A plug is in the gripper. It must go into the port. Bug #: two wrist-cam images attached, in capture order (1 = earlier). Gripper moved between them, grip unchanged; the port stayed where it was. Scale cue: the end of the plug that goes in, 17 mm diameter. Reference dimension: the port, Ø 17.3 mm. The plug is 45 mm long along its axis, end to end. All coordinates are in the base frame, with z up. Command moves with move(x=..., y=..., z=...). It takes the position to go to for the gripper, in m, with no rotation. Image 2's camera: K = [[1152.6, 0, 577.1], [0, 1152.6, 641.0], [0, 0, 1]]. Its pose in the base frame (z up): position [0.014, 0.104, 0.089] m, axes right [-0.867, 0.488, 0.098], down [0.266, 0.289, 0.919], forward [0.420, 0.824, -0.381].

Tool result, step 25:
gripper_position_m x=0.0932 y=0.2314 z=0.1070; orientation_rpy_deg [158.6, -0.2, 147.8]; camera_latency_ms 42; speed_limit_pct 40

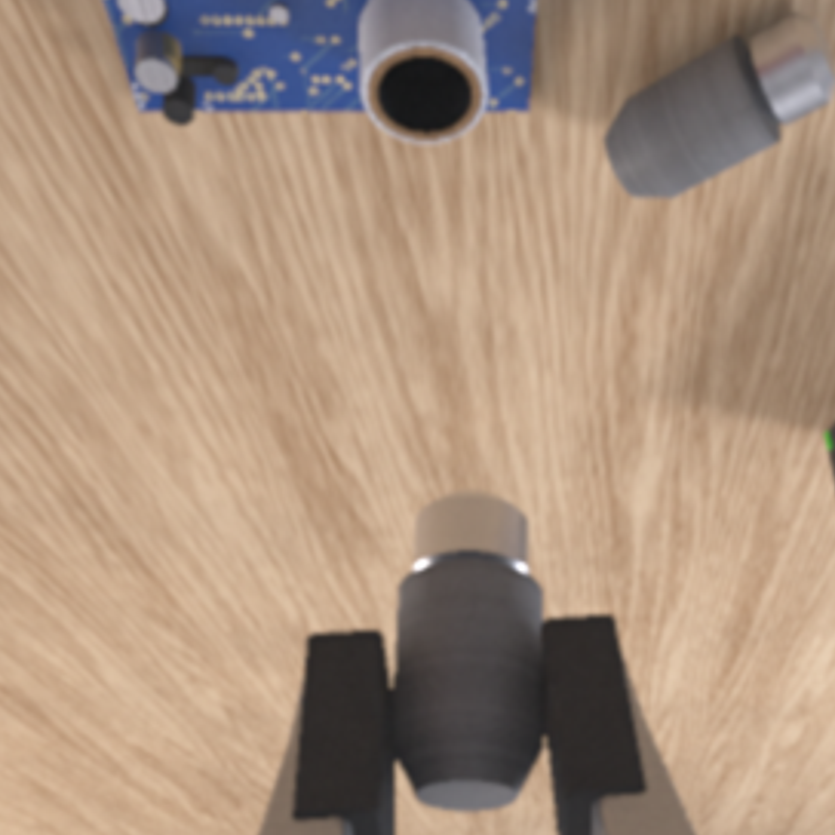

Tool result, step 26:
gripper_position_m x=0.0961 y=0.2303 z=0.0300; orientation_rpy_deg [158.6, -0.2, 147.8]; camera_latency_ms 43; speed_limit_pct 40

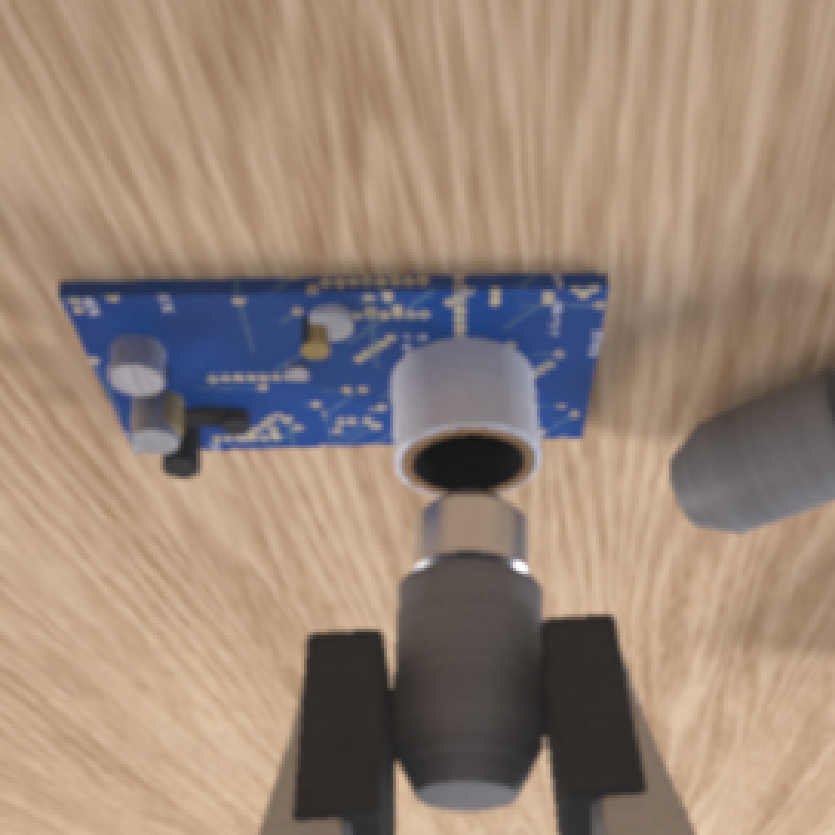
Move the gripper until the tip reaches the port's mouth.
move(x=0.0961, y=0.2303, z=0.0219)
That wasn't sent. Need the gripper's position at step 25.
x=0.0932 y=0.2314 z=0.1070
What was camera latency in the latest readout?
43 ms
